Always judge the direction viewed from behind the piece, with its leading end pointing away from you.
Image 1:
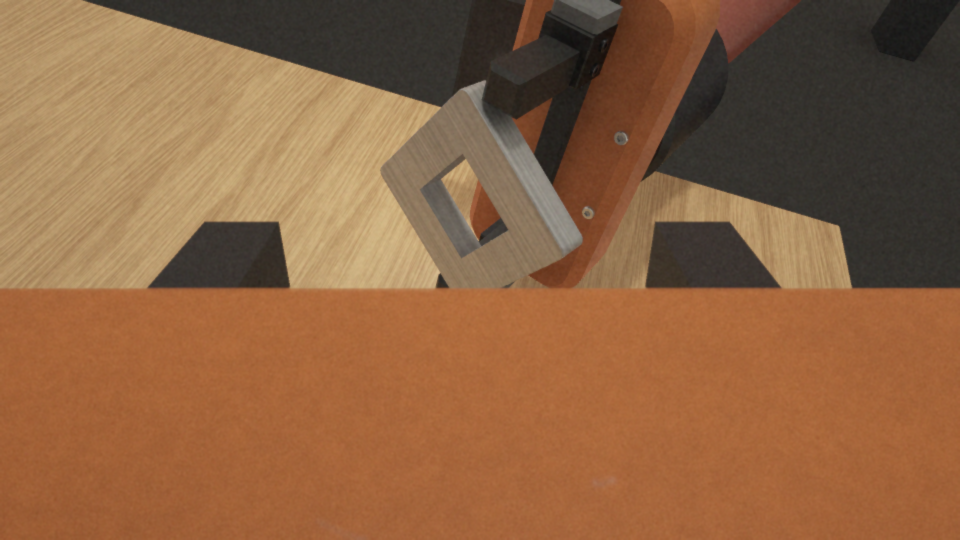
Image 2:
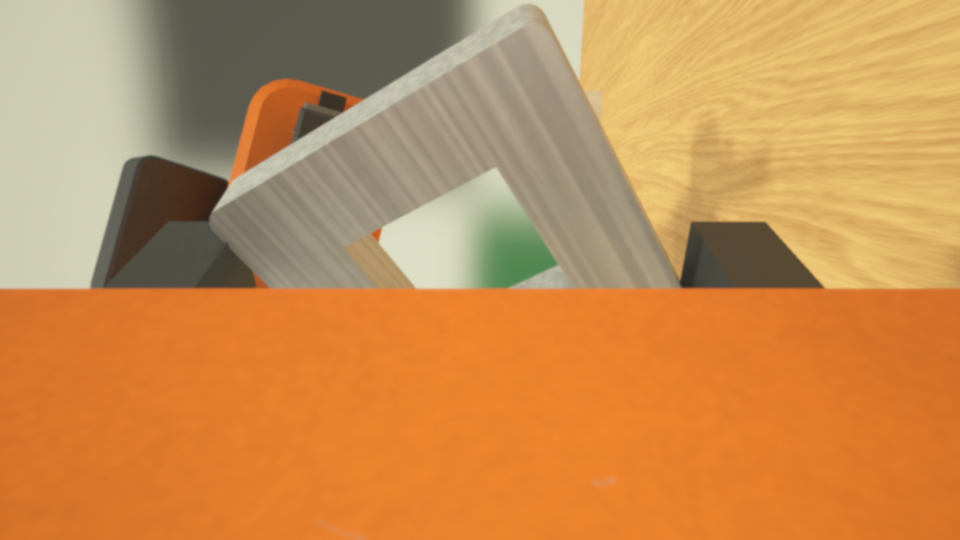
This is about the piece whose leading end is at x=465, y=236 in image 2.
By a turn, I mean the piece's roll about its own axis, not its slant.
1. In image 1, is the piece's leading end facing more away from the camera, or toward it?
toward
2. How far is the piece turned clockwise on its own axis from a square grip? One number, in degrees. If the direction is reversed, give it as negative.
-31
